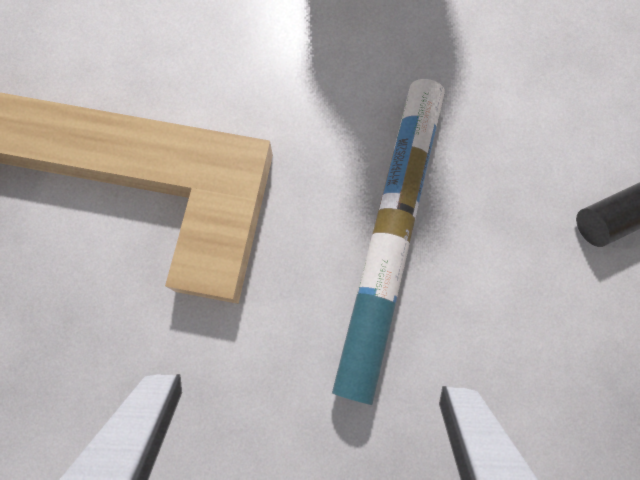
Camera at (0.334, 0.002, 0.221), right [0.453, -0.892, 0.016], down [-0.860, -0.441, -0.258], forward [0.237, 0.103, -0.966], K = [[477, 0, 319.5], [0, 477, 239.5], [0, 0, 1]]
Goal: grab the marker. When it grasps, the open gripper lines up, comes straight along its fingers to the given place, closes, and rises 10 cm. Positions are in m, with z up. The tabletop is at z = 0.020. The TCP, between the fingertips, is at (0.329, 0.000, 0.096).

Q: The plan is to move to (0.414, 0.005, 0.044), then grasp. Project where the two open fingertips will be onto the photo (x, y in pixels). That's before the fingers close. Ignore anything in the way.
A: (314, 176) and (477, 183)

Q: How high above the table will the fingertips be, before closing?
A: 0.024 m

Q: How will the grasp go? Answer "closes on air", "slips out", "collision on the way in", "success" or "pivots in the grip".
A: closes on air
